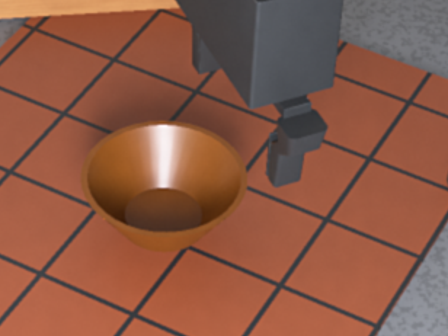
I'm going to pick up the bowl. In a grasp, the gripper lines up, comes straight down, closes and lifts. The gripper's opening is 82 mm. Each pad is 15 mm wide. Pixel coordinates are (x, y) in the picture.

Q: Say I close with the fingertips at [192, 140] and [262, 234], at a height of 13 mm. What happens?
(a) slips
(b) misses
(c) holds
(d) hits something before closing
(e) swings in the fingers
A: a
